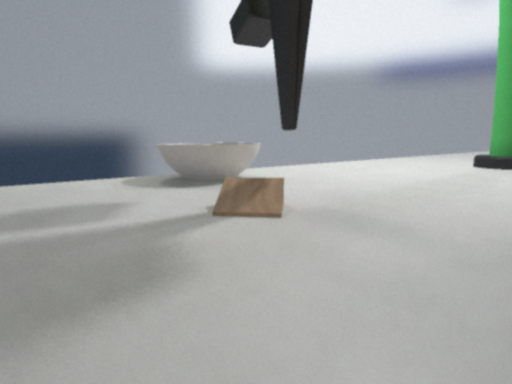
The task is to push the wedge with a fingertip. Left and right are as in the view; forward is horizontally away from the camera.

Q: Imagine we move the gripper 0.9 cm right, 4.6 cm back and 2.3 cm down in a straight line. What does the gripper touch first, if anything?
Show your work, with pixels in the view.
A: Path of the gripper's tip: [289, 130] to [308, 161]
Height above the table: 5.9 cm to 3.6 cm
Nothing is in the way.
Answer: Nothing
